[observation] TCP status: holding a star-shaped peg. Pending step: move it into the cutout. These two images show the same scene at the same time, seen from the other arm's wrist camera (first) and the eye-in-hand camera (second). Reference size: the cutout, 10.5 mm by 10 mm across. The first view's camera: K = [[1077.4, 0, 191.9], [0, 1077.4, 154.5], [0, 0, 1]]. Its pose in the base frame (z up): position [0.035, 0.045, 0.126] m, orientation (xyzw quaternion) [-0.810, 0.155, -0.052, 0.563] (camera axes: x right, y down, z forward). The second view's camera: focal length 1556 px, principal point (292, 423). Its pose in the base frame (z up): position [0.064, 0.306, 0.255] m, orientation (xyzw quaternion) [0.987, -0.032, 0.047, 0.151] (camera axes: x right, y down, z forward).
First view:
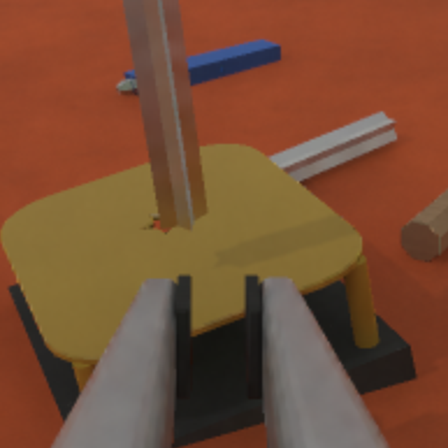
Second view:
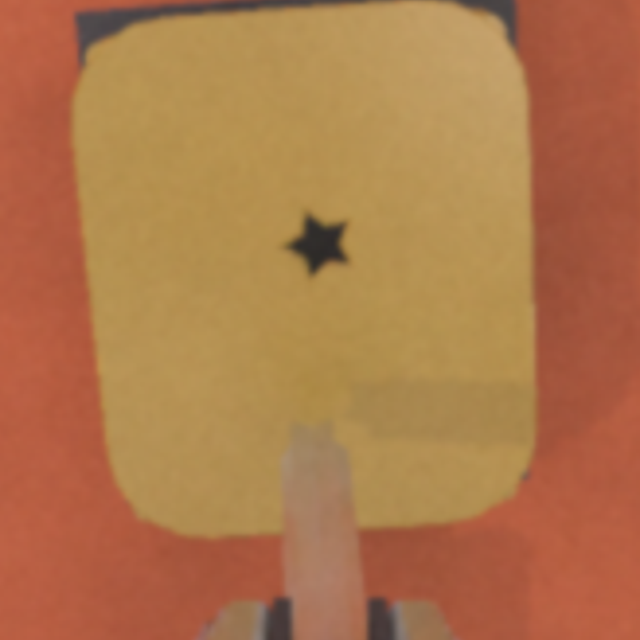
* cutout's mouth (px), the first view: (165, 220)
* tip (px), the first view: (181, 217)
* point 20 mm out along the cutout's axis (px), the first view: (146, 140)
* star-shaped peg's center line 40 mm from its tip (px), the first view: (153, 36)
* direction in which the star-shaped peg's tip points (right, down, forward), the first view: [0.12, 0.84, 0.53]
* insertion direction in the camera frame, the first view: [0.20, 0.90, 0.39]
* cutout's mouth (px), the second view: (320, 245)
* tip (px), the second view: (313, 444)
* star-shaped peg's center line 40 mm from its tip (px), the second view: (323, 596)
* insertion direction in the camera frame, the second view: [0.02, -0.30, 0.95]
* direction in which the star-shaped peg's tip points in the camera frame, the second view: [-0.02, -0.46, 0.89]
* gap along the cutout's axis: 13 mm
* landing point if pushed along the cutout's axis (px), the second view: (314, 417)
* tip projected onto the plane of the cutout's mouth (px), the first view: (194, 273)
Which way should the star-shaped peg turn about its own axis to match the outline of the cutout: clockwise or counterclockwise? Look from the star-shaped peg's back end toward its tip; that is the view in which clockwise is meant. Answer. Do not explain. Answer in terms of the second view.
clockwise
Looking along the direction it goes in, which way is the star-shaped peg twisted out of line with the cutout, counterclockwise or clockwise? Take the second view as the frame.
It's twisted 20° counterclockwise out of line.
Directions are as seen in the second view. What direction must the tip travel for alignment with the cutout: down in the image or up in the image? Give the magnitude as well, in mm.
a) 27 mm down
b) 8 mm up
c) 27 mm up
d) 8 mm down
c
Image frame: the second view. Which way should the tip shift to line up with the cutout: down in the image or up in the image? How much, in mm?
up, 27 mm
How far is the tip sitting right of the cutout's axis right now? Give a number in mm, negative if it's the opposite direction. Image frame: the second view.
-1
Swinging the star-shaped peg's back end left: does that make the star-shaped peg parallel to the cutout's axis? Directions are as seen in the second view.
yes
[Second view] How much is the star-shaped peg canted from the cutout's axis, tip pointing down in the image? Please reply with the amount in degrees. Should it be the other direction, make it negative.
-10
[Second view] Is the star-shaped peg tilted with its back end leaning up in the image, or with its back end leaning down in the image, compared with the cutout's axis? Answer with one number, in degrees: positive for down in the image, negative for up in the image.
10
